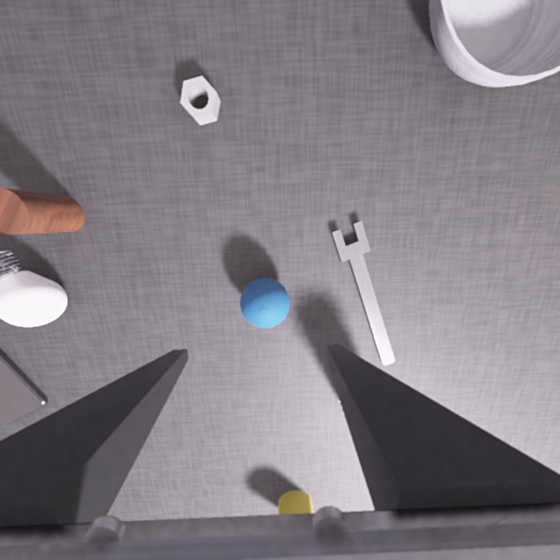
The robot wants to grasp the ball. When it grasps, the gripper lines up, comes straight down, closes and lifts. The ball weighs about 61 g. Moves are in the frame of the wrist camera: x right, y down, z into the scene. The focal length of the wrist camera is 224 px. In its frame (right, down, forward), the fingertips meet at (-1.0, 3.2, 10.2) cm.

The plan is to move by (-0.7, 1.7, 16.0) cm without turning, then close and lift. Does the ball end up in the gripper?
No

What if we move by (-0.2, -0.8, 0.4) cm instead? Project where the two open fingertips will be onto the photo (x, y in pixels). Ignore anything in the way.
(187, 334) and (319, 330)

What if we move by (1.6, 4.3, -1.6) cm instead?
(211, 479) and (373, 473)

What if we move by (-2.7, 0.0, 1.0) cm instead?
(142, 346) and (267, 342)

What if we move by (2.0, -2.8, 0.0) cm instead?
(232, 292) and (369, 288)
